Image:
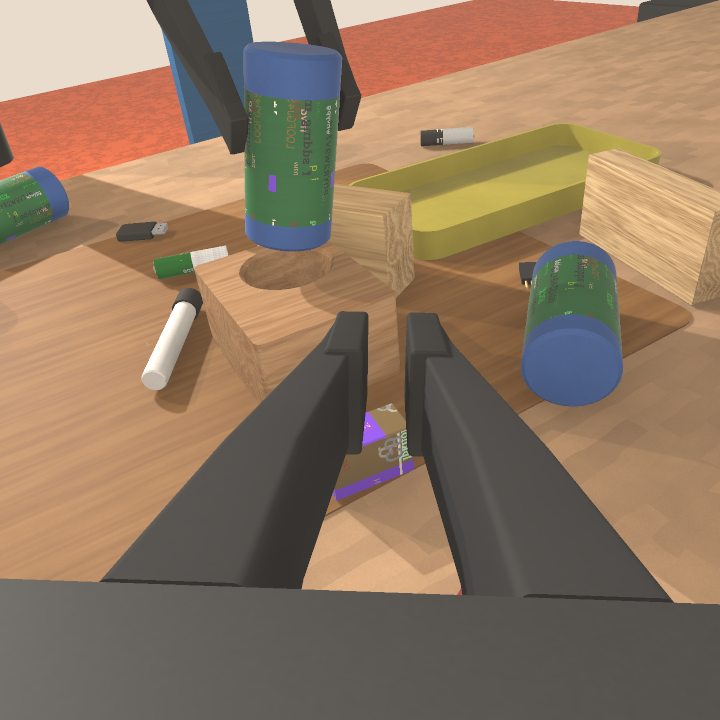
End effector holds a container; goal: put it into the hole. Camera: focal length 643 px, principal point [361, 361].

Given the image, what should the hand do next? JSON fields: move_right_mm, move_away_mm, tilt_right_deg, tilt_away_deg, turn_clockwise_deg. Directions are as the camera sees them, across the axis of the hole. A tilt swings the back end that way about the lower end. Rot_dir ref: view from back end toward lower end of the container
{"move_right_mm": -3.4, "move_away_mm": -0.2, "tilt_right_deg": -11, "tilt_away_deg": -3, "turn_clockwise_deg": 0}
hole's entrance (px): [286, 265]
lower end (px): [288, 236]
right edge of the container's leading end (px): [326, 237]
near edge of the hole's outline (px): [290, 286]
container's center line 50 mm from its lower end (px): [291, 137]
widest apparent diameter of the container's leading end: 77 px
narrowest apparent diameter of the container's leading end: 28 px
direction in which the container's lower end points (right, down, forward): [-0.09, 0.84, 0.53]
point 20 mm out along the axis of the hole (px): [280, 231]
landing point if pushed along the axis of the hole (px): [293, 264]
